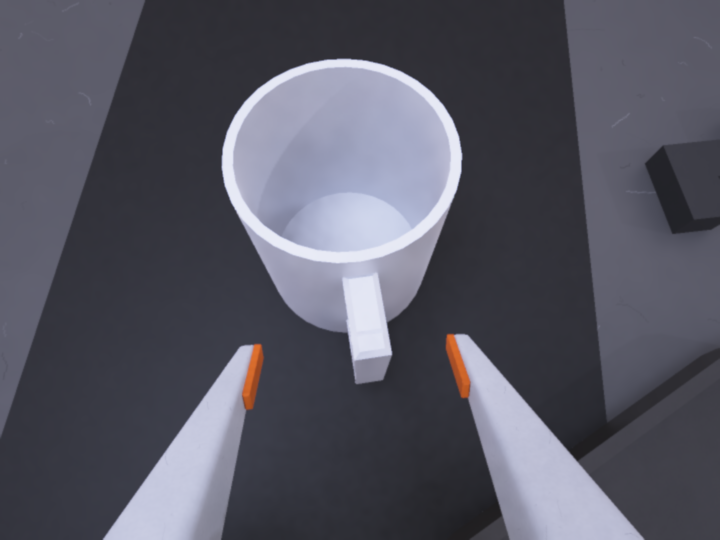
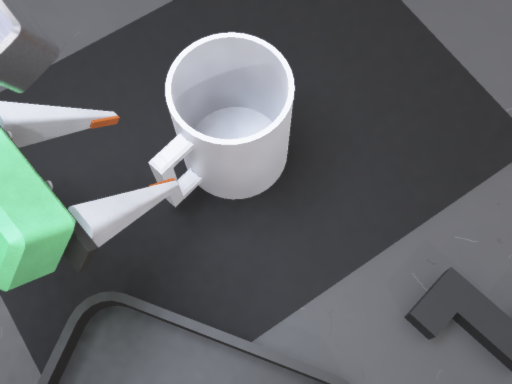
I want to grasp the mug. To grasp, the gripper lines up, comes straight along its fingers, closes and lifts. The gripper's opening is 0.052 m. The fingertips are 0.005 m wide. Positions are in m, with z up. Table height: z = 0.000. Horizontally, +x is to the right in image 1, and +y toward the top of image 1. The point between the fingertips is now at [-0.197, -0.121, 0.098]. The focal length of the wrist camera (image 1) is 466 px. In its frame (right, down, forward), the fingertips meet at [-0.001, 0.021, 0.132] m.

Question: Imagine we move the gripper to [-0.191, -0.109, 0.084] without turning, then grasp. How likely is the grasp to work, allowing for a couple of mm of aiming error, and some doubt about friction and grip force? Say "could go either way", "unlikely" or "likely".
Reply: could go either way

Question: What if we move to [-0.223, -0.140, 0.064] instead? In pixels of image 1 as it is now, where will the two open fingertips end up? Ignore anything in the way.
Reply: [202, 427] and [356, 418]

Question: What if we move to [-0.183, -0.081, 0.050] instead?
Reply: [327, 274] and [454, 268]

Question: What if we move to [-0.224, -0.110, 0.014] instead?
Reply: [242, 361] and [355, 356]

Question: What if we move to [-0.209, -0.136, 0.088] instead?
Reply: [223, 407] and [401, 398]
